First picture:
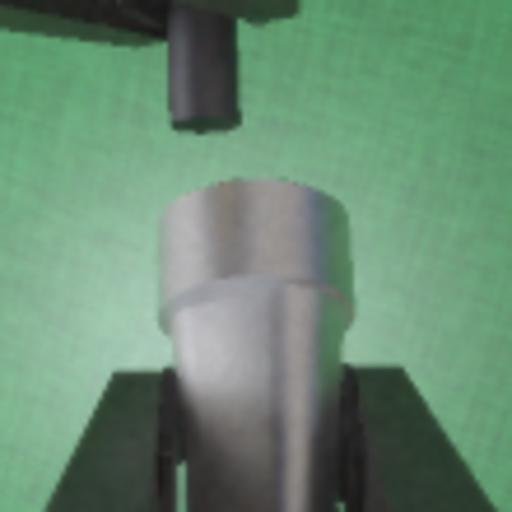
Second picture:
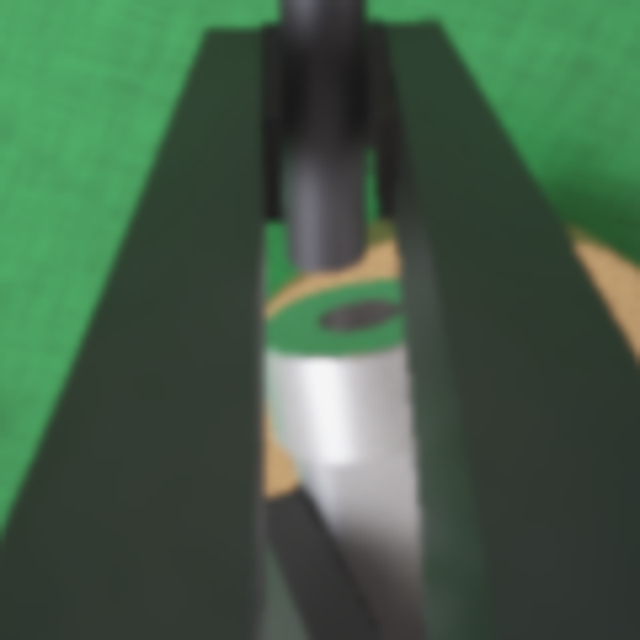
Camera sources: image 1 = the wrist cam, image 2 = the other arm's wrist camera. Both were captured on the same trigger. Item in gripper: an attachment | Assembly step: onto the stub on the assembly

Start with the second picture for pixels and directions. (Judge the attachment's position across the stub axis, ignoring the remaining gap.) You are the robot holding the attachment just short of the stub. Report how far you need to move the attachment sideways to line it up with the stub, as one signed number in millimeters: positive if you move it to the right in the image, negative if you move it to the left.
-3 mm
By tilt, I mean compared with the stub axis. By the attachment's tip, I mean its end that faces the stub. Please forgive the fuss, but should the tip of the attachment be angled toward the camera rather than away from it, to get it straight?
Yes
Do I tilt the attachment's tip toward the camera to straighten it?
Yes.
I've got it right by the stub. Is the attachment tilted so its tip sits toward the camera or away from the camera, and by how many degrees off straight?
Tip away from the camera, 15°
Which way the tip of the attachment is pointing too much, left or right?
It points too much to the left.
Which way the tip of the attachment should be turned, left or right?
It should be turned to the right.
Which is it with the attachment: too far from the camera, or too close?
Too far from the camera, 4 mm.
